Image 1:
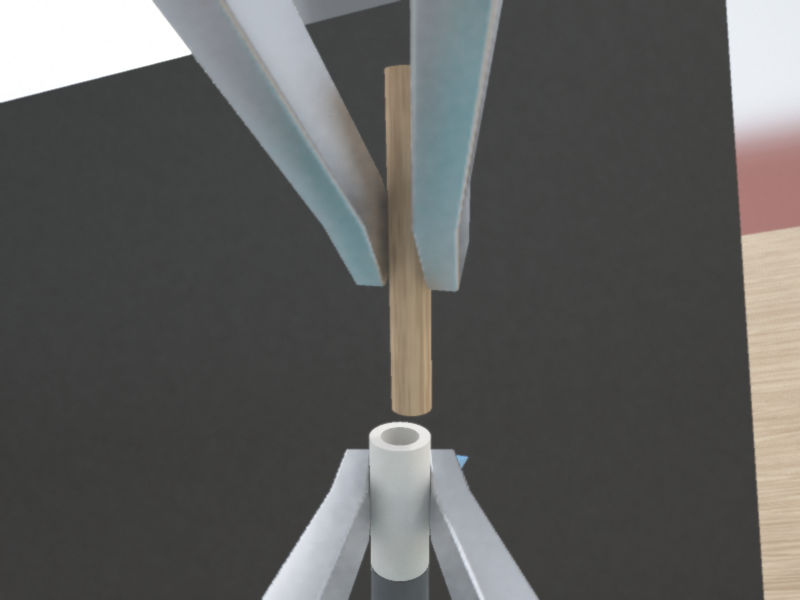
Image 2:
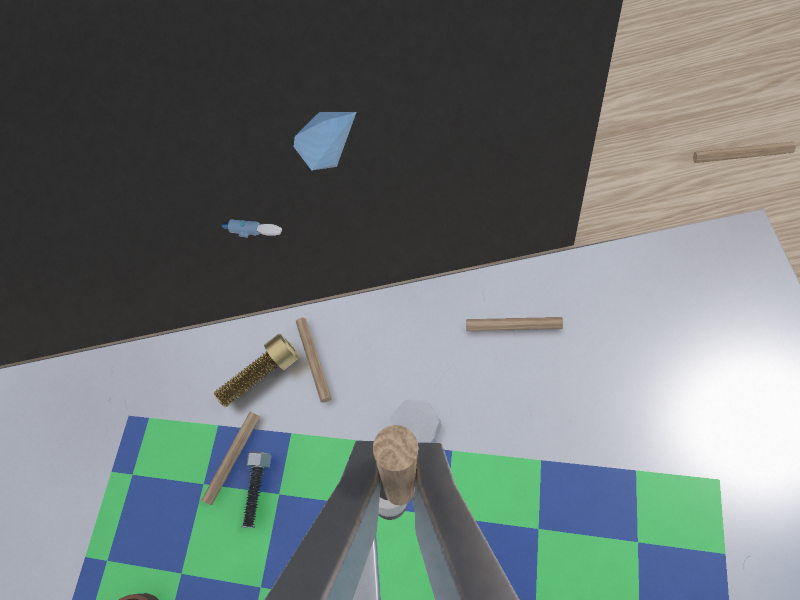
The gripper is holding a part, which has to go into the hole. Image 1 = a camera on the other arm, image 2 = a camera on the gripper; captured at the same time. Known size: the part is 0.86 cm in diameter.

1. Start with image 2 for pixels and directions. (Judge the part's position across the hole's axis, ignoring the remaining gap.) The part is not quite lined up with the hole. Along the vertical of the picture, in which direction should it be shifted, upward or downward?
Upward
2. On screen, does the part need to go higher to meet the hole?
Yes
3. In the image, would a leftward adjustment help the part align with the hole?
Yes
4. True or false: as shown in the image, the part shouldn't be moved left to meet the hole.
False
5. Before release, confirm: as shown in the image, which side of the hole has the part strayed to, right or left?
Right
